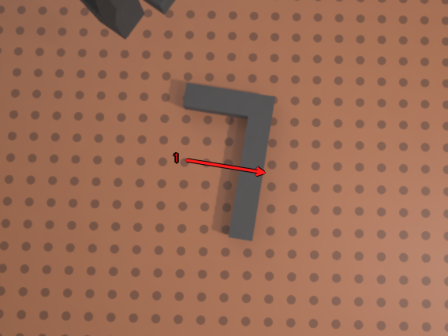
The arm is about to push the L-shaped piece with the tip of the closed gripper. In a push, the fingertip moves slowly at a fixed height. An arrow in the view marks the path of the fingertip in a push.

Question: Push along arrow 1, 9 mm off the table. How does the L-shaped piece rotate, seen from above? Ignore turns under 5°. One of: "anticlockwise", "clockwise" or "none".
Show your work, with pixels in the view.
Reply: The push goes from (187, 160) to (263, 172).
In the view, it goes mostly right.
The center of mass is at (241, 145).
The push's line passes below the center of mass.
Pushing right, below the center of mass, turns it counterclockwise.
Answer: anticlockwise
